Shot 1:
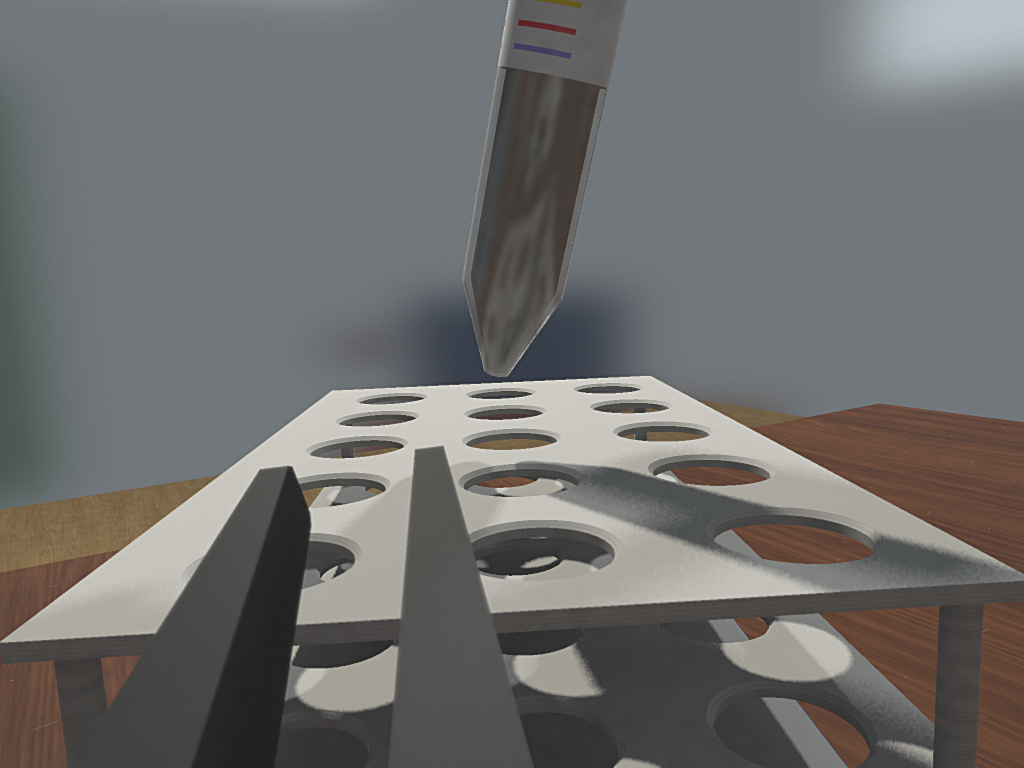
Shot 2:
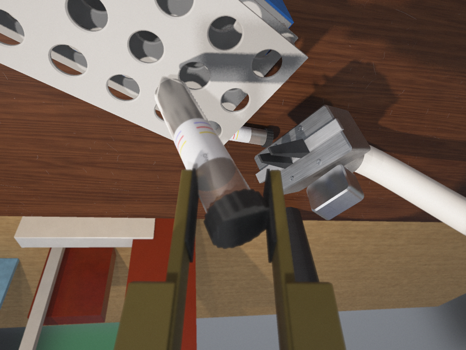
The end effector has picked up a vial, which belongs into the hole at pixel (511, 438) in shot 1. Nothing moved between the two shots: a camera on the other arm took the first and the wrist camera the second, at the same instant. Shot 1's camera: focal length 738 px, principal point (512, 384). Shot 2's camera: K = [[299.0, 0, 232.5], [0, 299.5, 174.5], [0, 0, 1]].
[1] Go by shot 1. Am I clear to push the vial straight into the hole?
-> No. Swing the vial's rear end 13° to the left and 13° further from the camera, pivoting on its tip. Move the vial 3 mm to the right and 16 mm further from the camera. Then slide it straight in.
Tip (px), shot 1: (496, 372)
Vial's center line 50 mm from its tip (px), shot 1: (540, 145)
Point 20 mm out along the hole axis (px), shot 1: (508, 360)
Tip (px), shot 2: (164, 79)
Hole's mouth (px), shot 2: (146, 48)
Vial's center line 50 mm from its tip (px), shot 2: (186, 122)
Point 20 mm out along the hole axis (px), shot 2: (143, 63)
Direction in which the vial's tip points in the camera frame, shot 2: [-0.40, -0.68, 0.62]
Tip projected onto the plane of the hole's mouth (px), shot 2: (165, 64)
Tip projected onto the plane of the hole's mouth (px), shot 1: (499, 454)
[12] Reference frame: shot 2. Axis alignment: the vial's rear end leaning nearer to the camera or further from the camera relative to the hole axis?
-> Nearer
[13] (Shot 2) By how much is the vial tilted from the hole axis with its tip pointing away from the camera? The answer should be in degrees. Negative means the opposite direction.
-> 8
